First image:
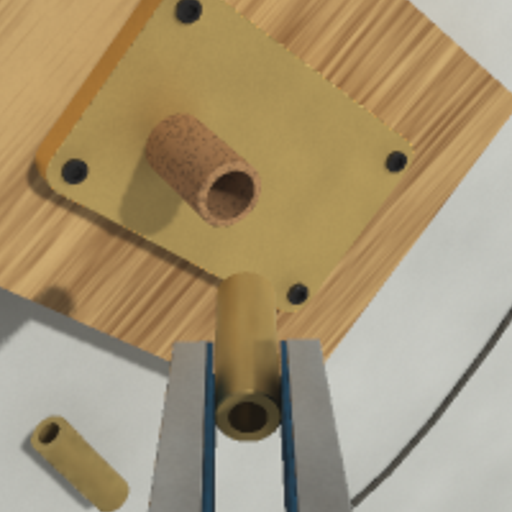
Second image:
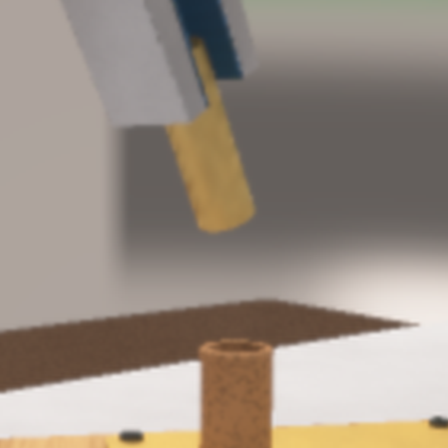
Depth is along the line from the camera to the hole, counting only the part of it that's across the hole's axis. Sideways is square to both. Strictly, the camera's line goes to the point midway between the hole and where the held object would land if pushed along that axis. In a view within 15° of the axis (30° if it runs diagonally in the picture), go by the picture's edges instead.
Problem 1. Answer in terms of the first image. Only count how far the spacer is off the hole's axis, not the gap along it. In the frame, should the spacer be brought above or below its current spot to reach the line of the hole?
Above

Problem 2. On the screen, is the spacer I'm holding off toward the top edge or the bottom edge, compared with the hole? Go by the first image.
bottom

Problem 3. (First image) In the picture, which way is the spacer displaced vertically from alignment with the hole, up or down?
Down

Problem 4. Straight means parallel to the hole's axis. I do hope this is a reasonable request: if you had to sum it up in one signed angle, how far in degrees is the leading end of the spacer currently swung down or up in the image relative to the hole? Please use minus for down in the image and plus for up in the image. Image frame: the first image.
+21.8°

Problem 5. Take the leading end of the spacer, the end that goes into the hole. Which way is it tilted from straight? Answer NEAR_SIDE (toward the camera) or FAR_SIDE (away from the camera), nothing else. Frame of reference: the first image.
FAR_SIDE

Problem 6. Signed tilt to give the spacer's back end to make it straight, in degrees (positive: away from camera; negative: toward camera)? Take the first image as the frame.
+18.2°

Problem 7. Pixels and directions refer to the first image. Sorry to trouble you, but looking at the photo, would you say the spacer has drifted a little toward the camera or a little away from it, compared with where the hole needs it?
toward

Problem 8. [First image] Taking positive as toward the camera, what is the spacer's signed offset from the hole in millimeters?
+2.7 mm
